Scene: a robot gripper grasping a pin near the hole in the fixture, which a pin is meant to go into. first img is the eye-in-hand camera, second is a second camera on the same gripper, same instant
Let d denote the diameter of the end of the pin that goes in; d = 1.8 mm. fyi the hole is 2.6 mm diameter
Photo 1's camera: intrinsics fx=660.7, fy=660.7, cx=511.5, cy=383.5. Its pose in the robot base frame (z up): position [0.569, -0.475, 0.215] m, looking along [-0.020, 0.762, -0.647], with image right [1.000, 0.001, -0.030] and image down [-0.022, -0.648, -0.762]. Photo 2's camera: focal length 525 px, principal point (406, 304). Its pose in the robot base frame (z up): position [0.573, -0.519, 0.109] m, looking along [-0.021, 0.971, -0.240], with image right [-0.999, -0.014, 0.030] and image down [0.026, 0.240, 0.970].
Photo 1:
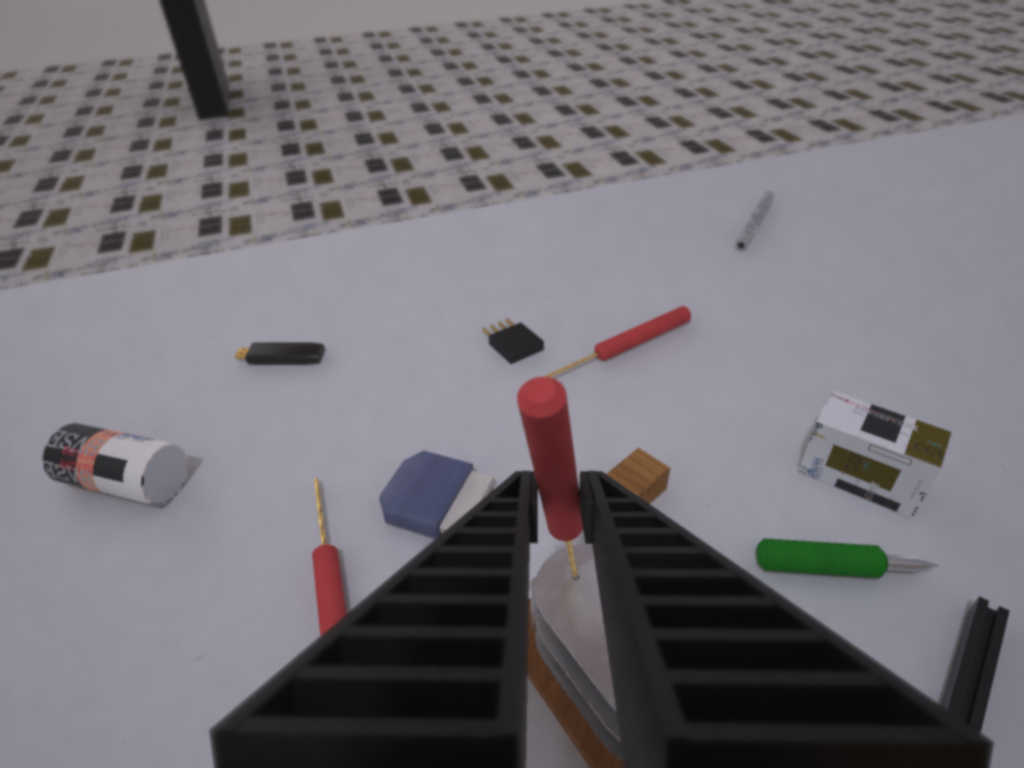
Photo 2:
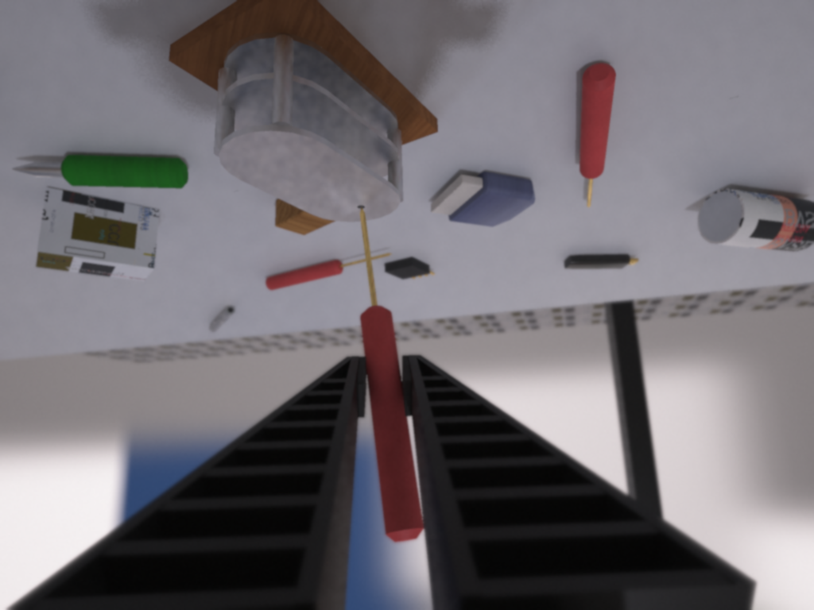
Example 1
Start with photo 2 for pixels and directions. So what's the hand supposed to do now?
Swing the pin's rear end 6° to the left and 14° further from the camera, pivoting on its tip. Then slide it straight in.

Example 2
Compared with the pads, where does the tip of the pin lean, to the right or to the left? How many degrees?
Left, 6°
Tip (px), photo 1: (575, 577)
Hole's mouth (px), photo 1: (575, 577)
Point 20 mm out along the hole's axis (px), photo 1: (578, 538)
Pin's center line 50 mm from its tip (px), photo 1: (562, 509)
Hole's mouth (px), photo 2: (361, 206)
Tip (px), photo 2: (361, 207)
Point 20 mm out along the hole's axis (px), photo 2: (361, 263)
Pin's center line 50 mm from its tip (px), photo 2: (379, 343)
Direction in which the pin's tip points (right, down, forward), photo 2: [-0.14, -0.88, 0.46]
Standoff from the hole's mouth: 0.2 mm
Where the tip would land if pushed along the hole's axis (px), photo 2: (361, 206)
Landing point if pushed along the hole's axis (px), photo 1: (575, 577)

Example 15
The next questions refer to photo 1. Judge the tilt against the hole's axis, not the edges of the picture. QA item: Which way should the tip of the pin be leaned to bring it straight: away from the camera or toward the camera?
The tip should be leaned 15° toward the camera.
